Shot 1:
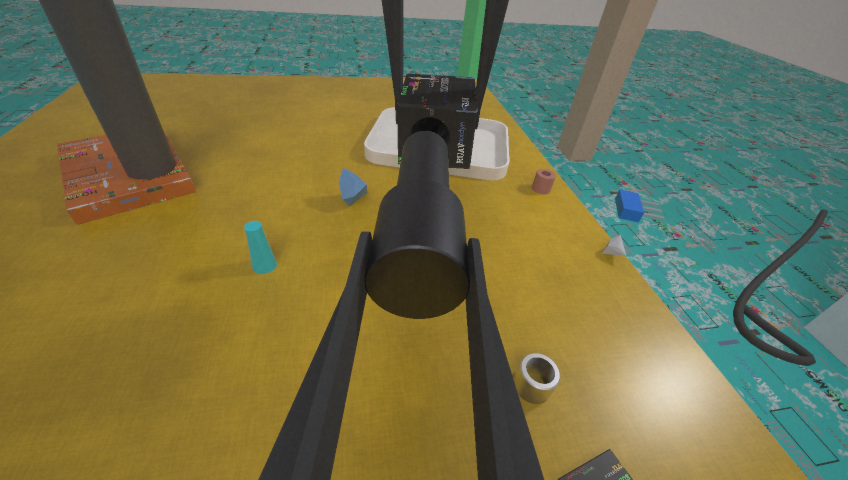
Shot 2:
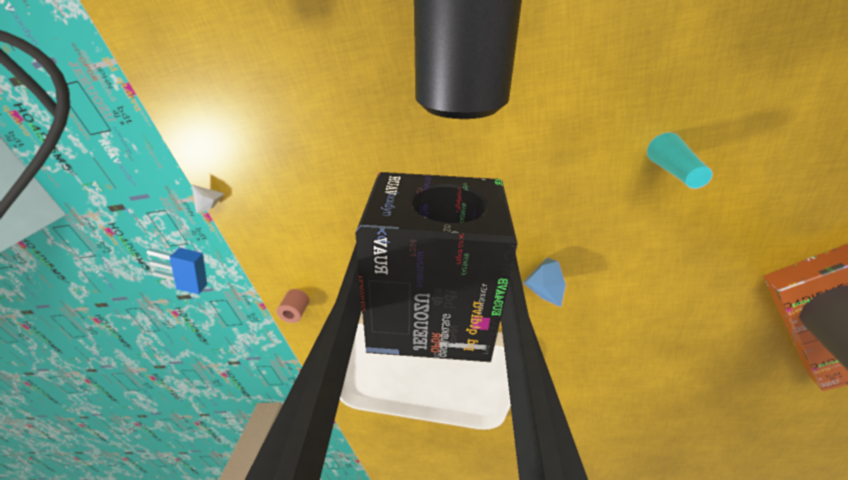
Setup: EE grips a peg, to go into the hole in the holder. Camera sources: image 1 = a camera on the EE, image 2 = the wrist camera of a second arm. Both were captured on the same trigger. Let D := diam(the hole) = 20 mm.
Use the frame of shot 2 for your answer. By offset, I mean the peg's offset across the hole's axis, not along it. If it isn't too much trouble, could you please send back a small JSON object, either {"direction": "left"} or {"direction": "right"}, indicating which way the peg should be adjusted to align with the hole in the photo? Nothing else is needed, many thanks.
{"direction": "left"}
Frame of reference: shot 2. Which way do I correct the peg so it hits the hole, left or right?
left
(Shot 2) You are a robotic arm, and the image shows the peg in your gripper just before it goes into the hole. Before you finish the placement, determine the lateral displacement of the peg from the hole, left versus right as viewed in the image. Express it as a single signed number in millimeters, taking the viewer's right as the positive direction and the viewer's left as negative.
+0.9 mm
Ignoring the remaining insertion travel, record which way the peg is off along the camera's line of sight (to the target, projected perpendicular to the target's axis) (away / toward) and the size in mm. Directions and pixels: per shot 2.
Toward, 6.7 mm
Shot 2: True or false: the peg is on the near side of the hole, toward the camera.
True
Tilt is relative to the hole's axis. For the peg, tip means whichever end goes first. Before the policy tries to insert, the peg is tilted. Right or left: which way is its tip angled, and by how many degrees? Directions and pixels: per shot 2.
Right, 2 degrees
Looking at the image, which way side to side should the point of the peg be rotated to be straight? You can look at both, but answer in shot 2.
Left
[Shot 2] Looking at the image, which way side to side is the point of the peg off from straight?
Right
